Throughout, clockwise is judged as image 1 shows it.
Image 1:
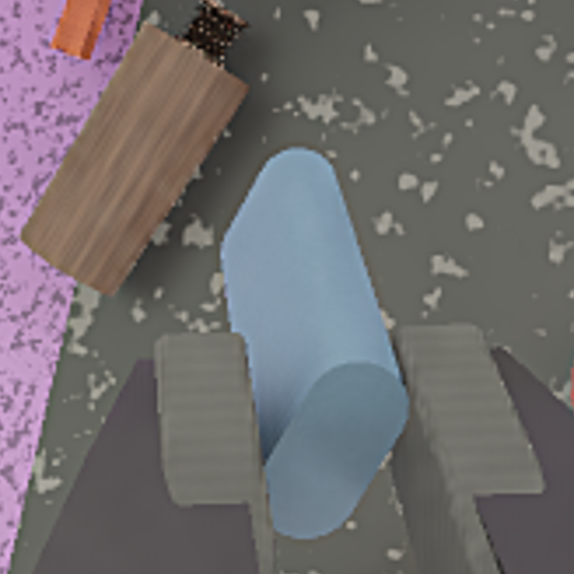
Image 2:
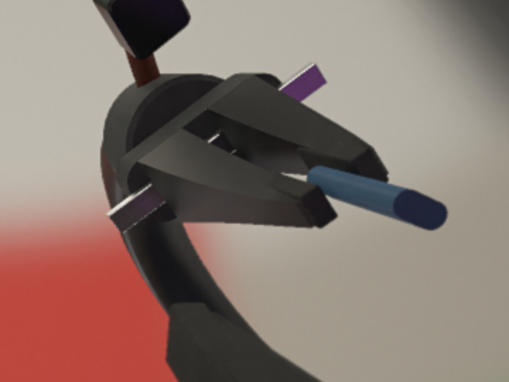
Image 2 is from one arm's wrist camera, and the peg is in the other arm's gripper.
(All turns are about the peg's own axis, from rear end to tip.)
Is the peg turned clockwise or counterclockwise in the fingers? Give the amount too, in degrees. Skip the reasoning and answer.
28.8° clockwise
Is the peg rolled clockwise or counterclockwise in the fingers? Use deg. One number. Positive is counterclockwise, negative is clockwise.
-28.8
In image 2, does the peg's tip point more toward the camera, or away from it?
toward
